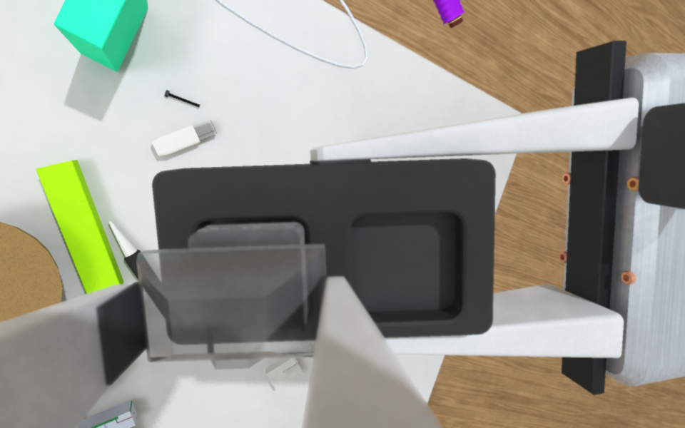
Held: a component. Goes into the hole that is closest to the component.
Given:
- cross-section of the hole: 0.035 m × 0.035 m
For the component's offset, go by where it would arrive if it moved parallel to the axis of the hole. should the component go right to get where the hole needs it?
no

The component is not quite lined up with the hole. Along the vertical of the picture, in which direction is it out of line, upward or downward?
Upward

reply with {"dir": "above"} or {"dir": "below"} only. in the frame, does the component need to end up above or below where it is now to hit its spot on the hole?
{"dir": "below"}

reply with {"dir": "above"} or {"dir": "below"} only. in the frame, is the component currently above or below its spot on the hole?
{"dir": "above"}
